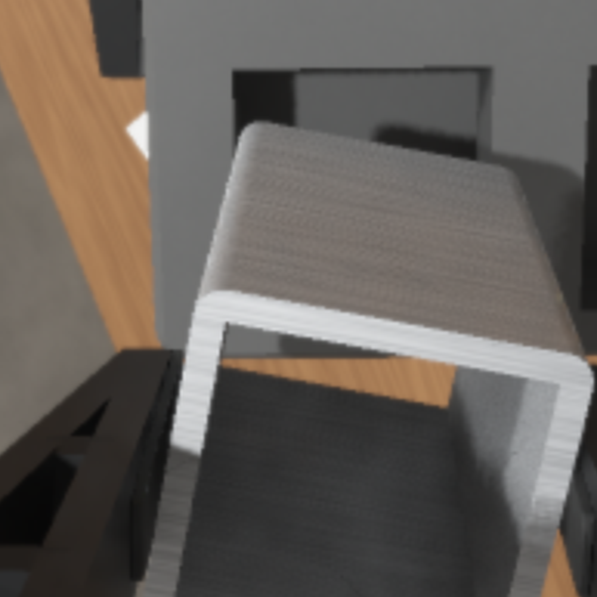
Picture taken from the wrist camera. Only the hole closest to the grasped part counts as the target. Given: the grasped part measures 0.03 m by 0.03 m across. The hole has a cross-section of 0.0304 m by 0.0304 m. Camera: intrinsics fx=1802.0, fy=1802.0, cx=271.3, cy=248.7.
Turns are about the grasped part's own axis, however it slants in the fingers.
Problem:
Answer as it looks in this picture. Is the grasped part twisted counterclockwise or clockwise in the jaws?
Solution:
clockwise
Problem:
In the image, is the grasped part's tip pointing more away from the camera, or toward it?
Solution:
away
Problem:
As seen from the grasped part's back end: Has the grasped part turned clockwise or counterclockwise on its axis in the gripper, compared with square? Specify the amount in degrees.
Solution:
9.2 degrees clockwise
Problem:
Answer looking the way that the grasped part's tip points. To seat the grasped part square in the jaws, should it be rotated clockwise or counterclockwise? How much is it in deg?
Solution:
9.2 degrees counterclockwise
